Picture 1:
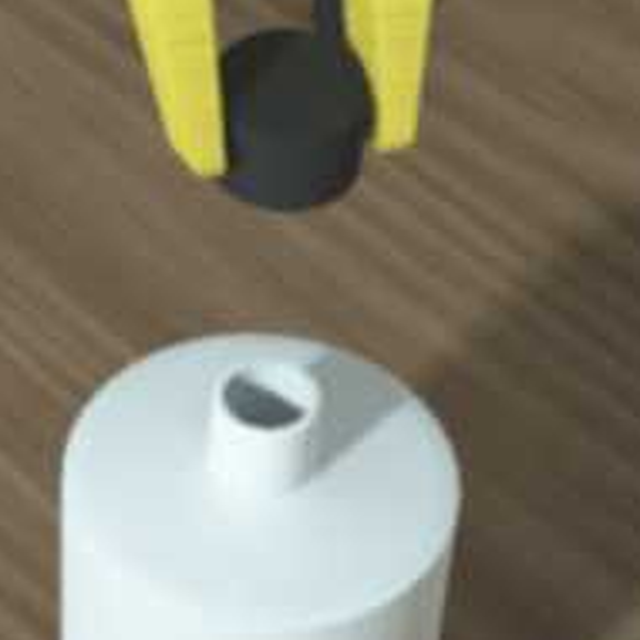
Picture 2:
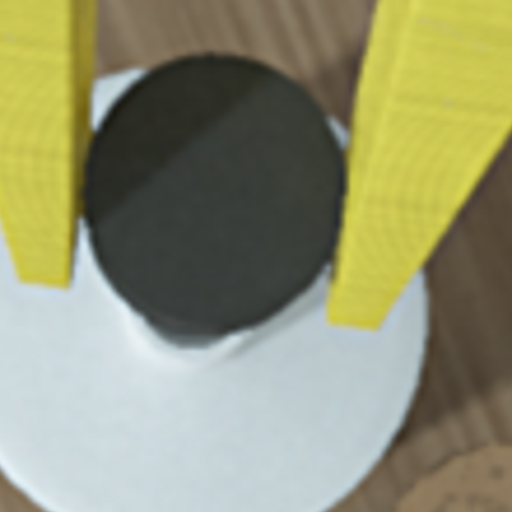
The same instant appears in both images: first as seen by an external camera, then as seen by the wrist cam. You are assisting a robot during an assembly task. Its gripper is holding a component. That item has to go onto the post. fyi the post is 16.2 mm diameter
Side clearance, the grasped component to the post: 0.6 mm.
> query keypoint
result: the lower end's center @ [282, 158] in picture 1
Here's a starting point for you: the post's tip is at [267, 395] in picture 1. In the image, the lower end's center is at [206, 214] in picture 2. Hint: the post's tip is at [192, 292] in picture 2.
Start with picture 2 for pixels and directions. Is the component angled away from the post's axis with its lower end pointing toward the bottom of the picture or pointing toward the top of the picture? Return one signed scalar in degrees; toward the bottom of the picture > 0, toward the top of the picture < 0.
-3
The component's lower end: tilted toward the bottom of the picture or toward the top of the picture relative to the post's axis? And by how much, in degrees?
3° up
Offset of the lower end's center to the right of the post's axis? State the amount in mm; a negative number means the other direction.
0
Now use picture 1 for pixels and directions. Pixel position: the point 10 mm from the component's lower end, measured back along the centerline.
[289, 104]
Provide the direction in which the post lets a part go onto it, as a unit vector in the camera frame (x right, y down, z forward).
[0.00, 0.70, 0.72]
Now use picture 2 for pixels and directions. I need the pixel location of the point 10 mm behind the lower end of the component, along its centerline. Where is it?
[213, 197]
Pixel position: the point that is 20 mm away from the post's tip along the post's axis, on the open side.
[199, 264]
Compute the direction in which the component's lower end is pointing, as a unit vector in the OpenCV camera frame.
[-0.10, -0.11, 0.99]
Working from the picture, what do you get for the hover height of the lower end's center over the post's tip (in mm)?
48
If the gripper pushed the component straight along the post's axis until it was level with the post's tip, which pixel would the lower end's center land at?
[188, 291]
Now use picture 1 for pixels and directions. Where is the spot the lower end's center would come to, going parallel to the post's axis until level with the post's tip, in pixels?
[263, 396]
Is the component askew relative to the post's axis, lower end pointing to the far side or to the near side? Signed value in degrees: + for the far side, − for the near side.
2
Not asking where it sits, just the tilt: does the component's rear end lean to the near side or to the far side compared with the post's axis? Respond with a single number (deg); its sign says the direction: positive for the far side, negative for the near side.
-2
